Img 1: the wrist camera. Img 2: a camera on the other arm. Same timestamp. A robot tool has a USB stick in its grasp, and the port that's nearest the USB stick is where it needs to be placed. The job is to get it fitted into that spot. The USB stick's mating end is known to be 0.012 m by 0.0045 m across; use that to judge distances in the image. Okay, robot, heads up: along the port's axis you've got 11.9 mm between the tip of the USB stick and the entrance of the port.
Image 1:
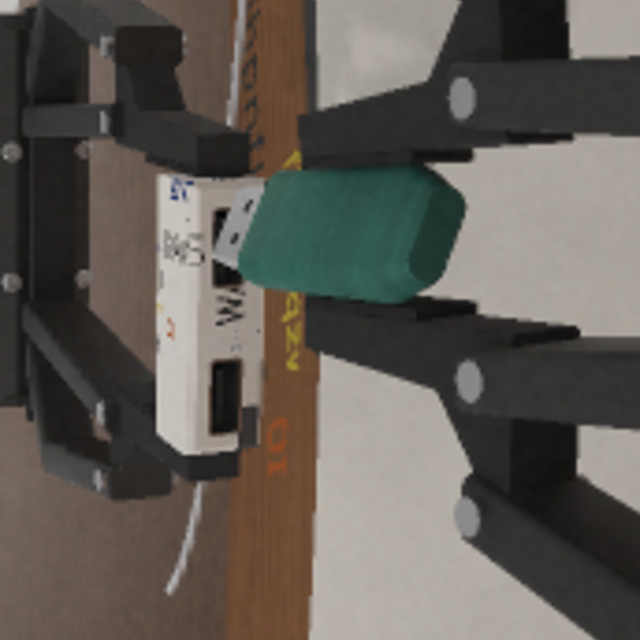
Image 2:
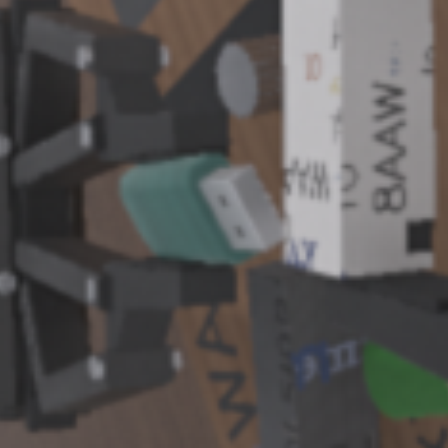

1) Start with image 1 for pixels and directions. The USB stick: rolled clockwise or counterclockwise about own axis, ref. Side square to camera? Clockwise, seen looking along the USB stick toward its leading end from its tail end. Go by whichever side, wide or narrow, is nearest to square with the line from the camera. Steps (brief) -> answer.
Across its leading end, its midline runs from [221, 263] to [250, 193]
Square to the camera, that would run from [234, 266] to [237, 189]
So it's rolled about 23° clockwise
Answer: Clockwise
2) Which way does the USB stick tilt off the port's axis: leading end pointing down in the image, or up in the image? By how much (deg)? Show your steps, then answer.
Leading end at [236, 228]
50 mm back along its center line: [427, 234]
If it were straight, that would be at [404, 277]
The difference has a component of 48.7 px up in the image
At about 8.39 px/mm, that's 48.7 / 8.39 = 5.8 mm
Its tail end leans asin(5.8 / 50) = 7° that way, so its leading end points down in the image
Answer: Down, 7°
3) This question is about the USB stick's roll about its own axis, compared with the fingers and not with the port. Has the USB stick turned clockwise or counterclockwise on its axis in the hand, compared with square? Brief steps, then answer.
Across its leading end, its midline runs from [221, 263] to [250, 193]
Square in the fingers, that would run from [237, 266] to [234, 189]
So it's rolled about 27° clockwise
Answer: Clockwise
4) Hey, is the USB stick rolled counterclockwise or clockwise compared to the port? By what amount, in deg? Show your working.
Across its leading end, its midline runs from [221, 263] to [250, 193]
Matched to the port, that would run from [237, 266] to [234, 189]
So it's rolled about 27° clockwise
Answer: Clockwise, 27°
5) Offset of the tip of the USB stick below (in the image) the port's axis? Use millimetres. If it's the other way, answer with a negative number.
-3.4
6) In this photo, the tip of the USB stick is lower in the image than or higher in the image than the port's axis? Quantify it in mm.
Higher, 3.4 mm
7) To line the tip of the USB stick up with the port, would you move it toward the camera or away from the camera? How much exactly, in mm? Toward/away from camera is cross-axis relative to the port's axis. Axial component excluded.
Away, 5.3 mm
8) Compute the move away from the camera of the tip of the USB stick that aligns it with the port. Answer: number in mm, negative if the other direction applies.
5.3
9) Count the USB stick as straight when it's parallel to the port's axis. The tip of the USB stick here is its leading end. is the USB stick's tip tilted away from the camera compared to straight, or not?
no
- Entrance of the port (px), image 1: [228, 248]
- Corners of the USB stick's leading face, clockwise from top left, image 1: [238, 186], [261, 199], [233, 269], [209, 257]
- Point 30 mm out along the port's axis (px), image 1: [311, 276]
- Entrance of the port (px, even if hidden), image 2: [323, 177]
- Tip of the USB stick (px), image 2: [258, 208]
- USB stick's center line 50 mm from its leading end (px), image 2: [148, 211]
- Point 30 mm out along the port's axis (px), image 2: [228, 165]
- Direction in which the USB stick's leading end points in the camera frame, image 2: [0.21, -0.16, -0.97]
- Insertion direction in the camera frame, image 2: [0.27, -0.06, -0.96]
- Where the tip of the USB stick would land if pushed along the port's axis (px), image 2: [298, 215]
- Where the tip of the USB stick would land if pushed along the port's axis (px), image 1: [206, 219]
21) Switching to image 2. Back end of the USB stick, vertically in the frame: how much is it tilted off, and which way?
5°, down
